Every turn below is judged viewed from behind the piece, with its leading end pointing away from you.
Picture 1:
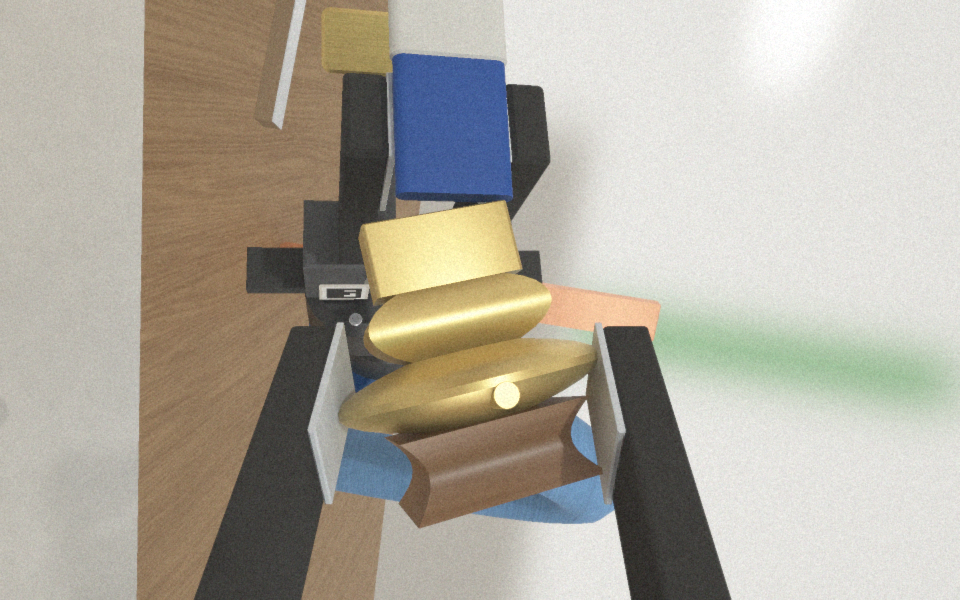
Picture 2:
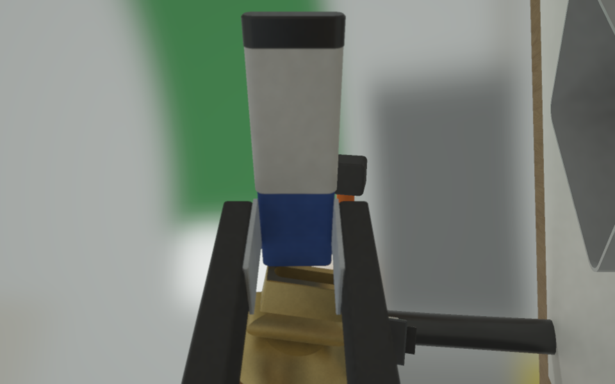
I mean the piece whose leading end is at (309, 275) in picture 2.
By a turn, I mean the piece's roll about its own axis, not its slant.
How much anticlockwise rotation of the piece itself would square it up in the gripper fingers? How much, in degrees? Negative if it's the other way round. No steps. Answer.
14
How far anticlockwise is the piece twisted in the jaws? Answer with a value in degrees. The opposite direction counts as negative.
-14
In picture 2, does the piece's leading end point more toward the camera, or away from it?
Toward
